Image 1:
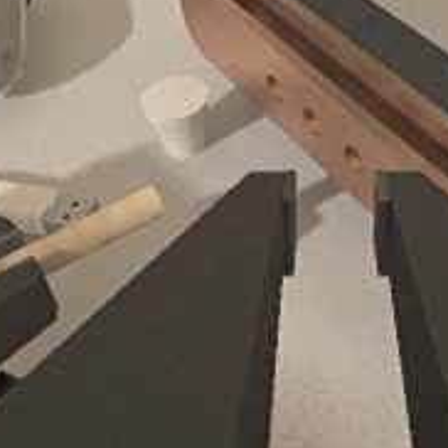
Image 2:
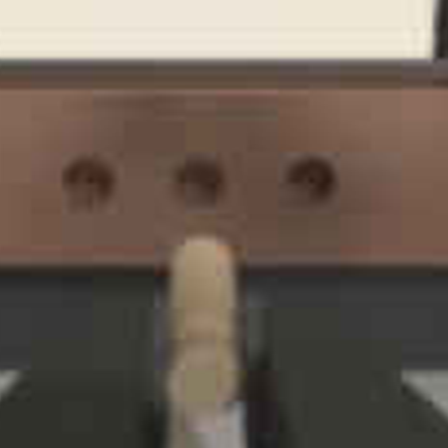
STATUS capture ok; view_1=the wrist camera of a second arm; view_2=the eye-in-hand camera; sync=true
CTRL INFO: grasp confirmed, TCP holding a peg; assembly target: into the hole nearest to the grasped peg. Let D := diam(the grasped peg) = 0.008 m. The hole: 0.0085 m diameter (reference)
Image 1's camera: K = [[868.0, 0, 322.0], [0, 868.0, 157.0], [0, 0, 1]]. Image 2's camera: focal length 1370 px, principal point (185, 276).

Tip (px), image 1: (156, 200)
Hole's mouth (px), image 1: (312, 123)
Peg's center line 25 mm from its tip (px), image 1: (58, 250)
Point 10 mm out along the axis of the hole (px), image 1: (279, 139)
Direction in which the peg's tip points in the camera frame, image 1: [0.82, -0.43, 0.38]
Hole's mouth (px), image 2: (199, 182)
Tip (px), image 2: (202, 266)
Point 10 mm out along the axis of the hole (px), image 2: (200, 198)
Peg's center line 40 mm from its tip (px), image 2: (206, 382)
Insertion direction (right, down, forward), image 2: [0.00, -0.31, 0.95]
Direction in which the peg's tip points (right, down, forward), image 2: [0.00, -0.31, 0.95]
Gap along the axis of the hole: 44.7 mm
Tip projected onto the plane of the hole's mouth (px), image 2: (198, 183)
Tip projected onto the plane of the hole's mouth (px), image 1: (312, 123)
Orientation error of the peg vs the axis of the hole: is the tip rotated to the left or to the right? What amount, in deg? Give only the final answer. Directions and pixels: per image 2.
0 deg
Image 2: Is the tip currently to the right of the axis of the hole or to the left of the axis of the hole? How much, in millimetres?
Left, 0.1 mm
